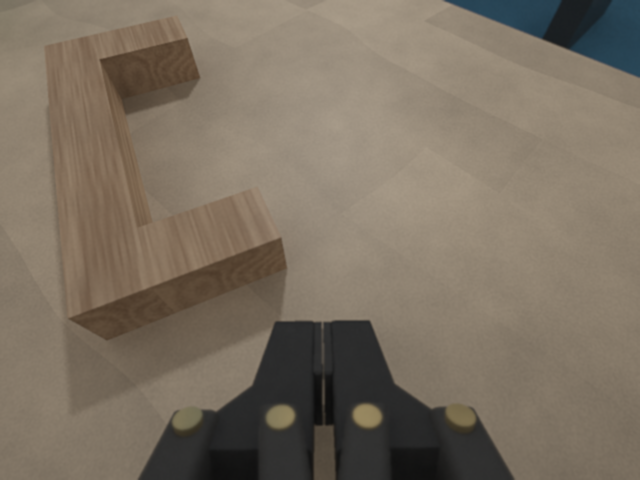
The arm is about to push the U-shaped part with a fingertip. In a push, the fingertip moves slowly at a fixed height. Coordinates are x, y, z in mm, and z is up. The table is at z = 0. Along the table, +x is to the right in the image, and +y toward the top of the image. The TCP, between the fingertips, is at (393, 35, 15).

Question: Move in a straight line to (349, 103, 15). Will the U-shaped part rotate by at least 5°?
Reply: Yes

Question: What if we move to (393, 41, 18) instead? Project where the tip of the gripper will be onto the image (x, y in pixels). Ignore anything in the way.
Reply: (322, 320)

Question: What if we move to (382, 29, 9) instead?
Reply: (280, 375)

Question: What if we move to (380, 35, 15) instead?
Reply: (272, 345)
